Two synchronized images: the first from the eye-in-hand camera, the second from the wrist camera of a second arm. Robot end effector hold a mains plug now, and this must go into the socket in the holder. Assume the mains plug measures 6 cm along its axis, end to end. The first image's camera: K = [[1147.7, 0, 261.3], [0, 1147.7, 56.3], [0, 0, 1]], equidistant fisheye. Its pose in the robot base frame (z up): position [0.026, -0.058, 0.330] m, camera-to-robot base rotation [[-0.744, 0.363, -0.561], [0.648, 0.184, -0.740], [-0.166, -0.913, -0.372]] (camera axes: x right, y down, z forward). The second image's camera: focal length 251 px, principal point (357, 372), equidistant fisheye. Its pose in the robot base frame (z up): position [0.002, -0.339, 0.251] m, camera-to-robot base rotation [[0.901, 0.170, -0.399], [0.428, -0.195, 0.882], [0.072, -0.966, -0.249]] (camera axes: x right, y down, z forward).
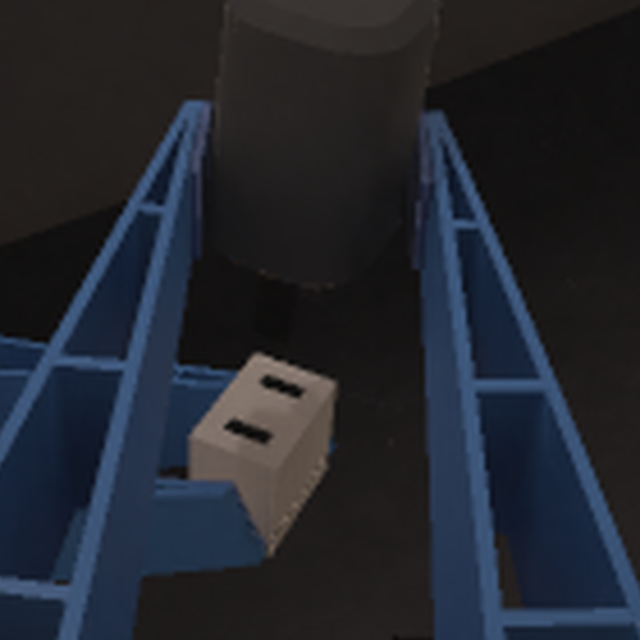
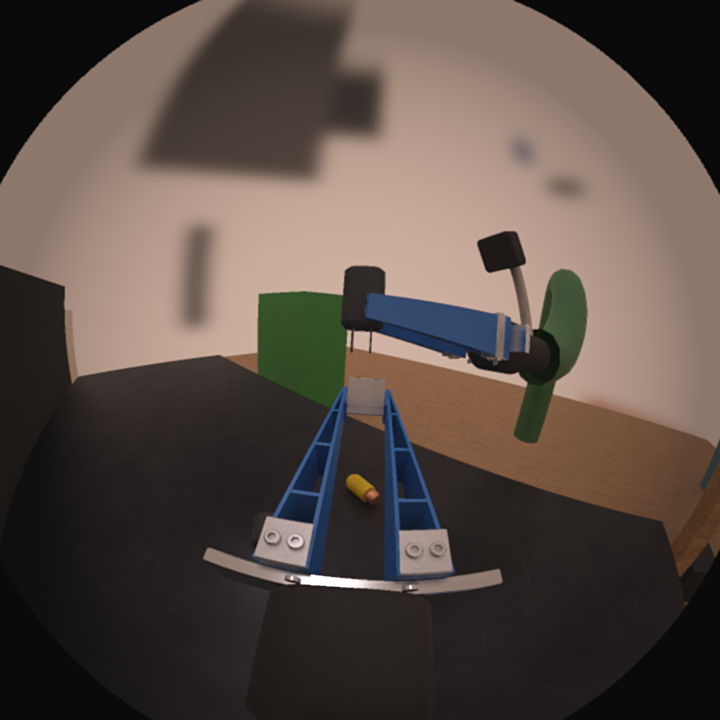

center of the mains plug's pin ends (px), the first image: (289, 316)
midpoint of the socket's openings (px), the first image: (265, 408)
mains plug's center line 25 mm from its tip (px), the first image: (307, 193)
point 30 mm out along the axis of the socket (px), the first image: (275, 270)
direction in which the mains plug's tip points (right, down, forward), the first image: [-0.10, 0.88, 0.47]
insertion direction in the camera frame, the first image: [-0.05, 0.89, 0.45]
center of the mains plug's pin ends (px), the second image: (360, 353)
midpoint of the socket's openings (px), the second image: (367, 378)
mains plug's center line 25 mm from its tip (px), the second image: (362, 317)
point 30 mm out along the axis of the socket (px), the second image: (369, 334)
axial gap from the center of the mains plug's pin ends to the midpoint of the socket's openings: 17 mm
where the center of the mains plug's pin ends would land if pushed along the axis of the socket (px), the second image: (359, 377)
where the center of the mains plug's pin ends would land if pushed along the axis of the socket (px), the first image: (283, 390)
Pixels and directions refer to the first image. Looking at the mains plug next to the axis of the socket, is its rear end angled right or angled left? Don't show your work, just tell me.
right
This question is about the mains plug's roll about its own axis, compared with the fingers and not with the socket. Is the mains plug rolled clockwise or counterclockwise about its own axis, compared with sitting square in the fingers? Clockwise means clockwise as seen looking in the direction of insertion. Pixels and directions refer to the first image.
clockwise
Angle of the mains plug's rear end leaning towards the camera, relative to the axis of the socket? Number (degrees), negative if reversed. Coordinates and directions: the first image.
1
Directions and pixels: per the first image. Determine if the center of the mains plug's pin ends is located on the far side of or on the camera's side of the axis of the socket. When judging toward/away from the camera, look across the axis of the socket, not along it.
far side
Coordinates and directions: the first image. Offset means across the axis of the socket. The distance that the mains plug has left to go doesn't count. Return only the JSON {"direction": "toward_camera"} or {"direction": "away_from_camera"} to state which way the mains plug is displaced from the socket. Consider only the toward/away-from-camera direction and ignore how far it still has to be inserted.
{"direction": "away_from_camera"}
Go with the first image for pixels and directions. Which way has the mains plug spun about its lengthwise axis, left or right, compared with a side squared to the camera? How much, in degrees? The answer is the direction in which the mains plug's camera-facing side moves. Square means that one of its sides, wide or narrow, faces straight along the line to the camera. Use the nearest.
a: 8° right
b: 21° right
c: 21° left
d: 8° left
c
